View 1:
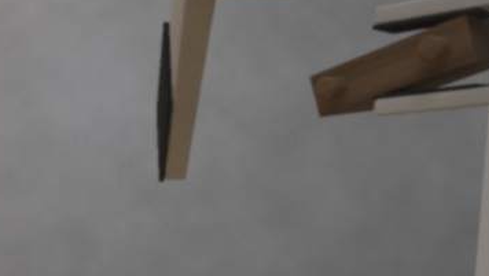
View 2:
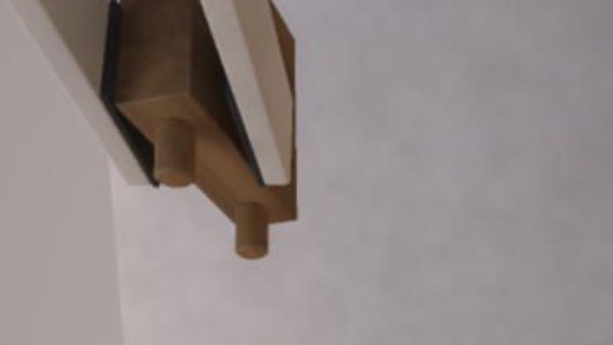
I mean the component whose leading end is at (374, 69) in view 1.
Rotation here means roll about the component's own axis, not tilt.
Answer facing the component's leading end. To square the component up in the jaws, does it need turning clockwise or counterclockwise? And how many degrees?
Clockwise, 13°
